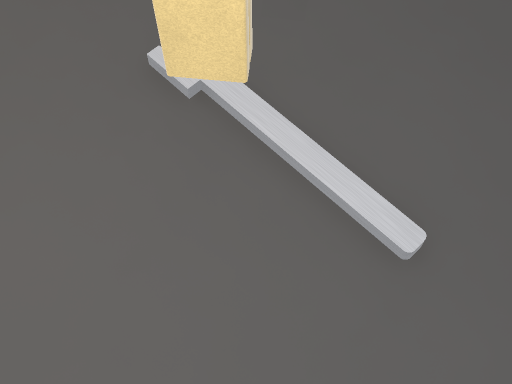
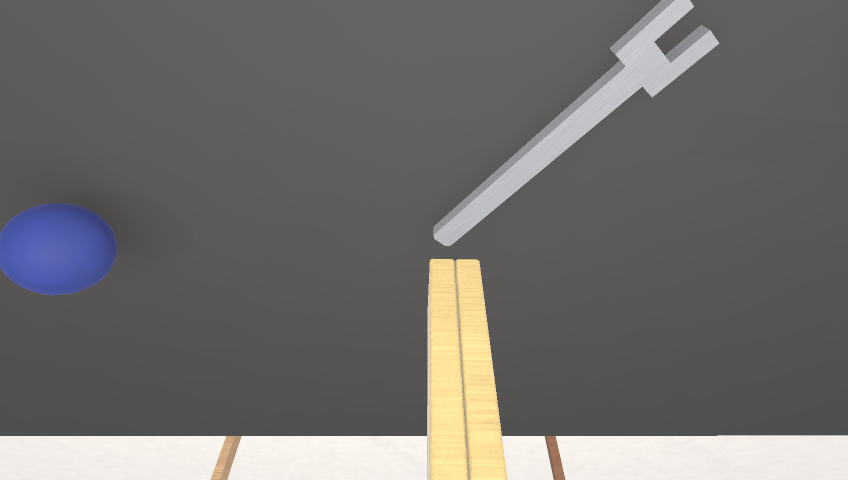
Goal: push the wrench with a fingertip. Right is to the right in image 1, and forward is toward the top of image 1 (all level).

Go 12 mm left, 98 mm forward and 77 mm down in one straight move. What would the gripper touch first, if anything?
Nothing
